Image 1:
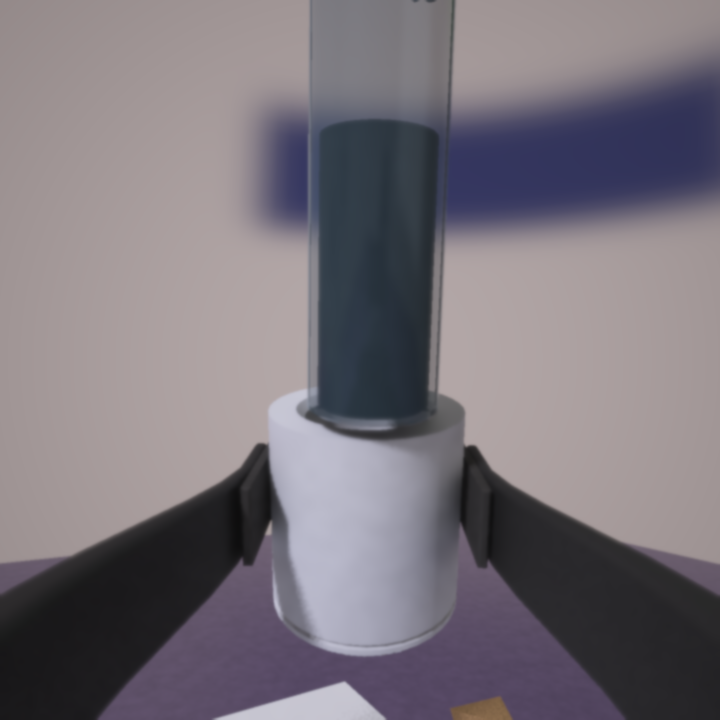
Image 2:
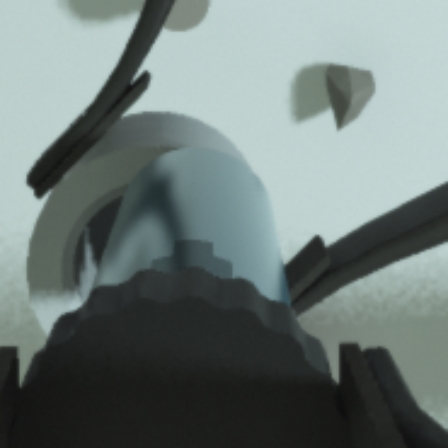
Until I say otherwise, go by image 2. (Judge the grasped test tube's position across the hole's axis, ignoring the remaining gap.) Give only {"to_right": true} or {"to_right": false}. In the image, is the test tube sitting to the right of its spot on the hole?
{"to_right": true}

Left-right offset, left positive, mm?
-7.7 mm

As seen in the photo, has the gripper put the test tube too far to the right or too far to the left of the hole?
It has put it too far to the right.

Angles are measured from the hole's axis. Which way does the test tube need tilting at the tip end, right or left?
Left

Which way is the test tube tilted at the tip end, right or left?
Right

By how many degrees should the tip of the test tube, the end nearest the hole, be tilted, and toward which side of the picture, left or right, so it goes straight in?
2° to the left

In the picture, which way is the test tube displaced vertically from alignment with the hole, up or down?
Up

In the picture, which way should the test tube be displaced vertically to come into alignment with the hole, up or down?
Down
